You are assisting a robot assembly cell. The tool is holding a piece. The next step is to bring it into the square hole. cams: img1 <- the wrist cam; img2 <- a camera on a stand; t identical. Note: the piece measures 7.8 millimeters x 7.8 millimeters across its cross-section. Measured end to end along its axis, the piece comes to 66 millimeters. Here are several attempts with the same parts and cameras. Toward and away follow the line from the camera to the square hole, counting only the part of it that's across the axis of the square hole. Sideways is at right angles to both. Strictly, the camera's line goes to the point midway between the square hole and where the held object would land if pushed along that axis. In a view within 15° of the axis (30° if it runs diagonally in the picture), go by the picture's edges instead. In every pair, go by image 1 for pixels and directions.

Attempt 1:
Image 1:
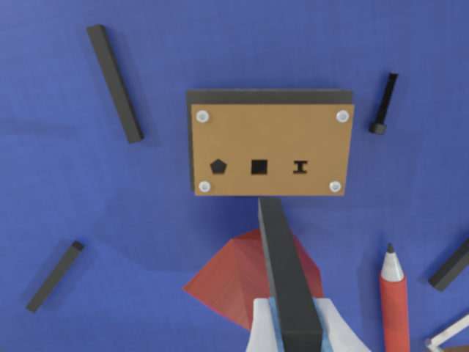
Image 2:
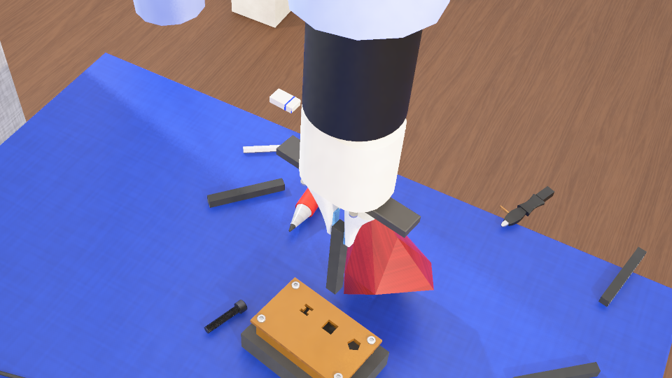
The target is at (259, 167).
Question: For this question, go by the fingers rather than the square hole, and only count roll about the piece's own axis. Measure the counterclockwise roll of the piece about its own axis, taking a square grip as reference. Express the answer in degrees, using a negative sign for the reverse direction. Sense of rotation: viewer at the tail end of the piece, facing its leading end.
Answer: 0
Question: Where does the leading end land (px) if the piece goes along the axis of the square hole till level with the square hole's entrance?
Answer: (259, 167)

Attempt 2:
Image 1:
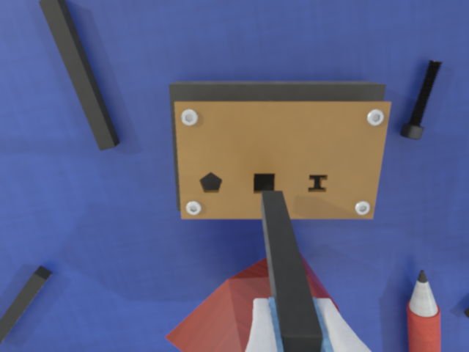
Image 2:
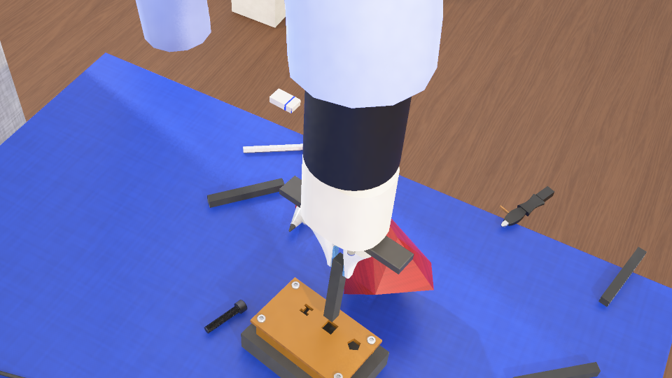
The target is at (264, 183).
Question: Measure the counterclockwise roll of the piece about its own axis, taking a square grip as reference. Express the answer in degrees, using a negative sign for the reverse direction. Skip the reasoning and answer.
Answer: 0
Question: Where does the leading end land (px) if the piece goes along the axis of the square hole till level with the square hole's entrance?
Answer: (269, 190)

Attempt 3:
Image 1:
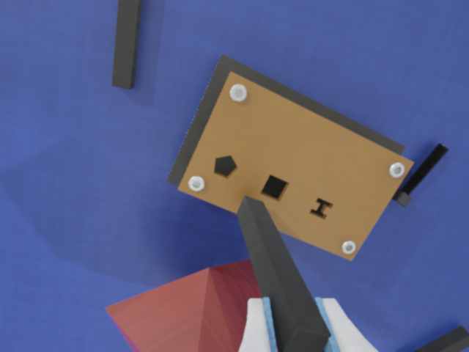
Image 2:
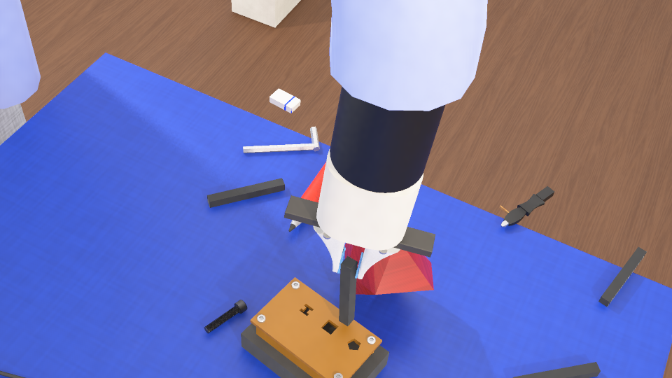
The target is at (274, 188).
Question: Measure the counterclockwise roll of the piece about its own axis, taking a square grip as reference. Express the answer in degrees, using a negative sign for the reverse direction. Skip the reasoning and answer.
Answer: -23
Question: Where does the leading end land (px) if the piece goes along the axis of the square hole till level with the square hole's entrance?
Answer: (248, 202)
